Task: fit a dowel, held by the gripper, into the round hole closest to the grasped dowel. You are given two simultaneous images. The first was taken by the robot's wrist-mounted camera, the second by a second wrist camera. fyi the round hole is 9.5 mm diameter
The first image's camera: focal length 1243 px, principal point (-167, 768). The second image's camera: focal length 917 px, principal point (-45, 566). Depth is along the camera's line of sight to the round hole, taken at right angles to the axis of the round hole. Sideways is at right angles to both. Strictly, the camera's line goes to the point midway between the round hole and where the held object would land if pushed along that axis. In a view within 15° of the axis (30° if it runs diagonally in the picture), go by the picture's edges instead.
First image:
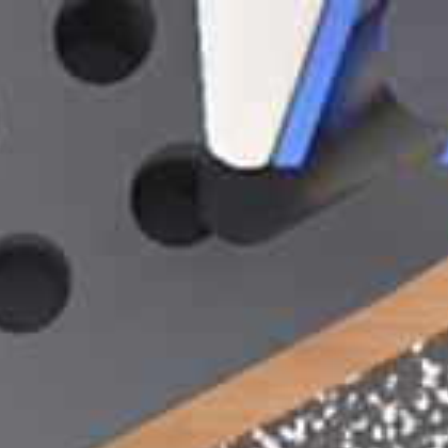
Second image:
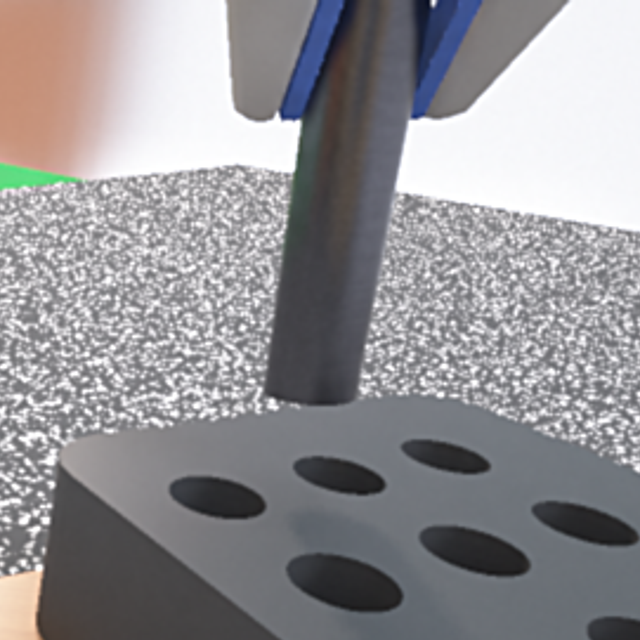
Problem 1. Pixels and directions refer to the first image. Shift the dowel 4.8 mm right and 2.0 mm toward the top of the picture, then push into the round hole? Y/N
No. That move goes the wrong way. Tilt the dowel's back end 5° left and 4° toward the top of the picture, pivoting on its lower end. Move the dowel 4.8 mm left and 2.0 mm toward the top of the picture. Then guide it straight in.
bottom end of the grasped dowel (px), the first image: (250, 190)
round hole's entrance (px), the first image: (180, 195)
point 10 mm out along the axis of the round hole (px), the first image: (199, 161)
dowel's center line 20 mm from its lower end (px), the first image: (333, 130)
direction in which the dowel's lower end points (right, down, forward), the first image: [0.03, -0.23, 0.97]
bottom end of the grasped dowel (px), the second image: (308, 392)
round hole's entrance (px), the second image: (339, 475)
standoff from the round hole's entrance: 8.0 mm
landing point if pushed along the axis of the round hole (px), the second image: (288, 463)
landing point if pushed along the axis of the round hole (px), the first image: (232, 215)
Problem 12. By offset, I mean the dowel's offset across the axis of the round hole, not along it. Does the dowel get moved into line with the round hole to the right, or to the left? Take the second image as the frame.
right
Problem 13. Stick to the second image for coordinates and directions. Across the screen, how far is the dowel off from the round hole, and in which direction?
5.2 mm to the left
